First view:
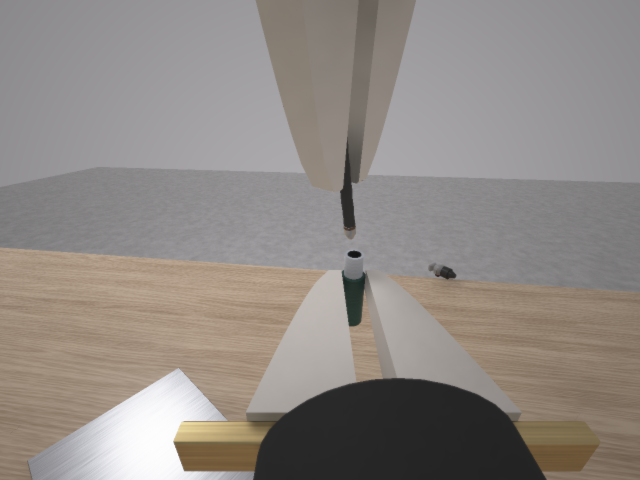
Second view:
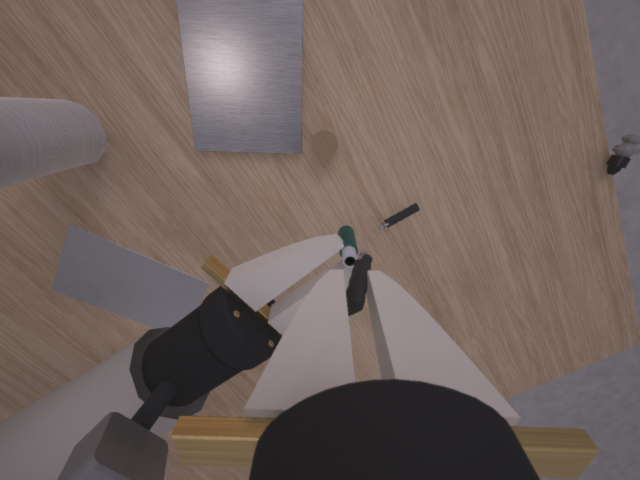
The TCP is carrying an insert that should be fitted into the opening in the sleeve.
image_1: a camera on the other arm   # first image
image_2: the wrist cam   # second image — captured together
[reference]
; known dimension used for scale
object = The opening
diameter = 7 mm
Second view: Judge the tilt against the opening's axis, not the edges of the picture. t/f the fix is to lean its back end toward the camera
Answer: false

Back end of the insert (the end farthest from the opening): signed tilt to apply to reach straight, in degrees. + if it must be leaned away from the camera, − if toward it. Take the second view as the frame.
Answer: 3°

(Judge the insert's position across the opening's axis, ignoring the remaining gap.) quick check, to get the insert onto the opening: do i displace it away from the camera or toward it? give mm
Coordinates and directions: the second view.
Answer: away from the camera, 6.0 mm

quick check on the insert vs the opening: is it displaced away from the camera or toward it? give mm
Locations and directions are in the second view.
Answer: toward the camera, 6.0 mm

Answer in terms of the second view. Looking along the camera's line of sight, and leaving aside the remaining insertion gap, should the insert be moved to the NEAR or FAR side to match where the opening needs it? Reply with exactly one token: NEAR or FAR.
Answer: FAR

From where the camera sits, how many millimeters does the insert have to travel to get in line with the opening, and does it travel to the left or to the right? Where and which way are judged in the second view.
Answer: 10.2 mm, to the left

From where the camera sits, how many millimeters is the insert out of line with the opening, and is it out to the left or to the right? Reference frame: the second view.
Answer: 10.2 mm, to the right

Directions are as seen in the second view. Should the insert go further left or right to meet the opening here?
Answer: left

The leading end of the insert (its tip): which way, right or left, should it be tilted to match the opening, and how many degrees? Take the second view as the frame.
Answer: Left, 12°

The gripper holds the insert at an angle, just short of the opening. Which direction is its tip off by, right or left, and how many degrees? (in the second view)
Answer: Right, 12 degrees

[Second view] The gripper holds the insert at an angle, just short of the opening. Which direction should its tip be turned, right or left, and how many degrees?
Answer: Left, 12 degrees
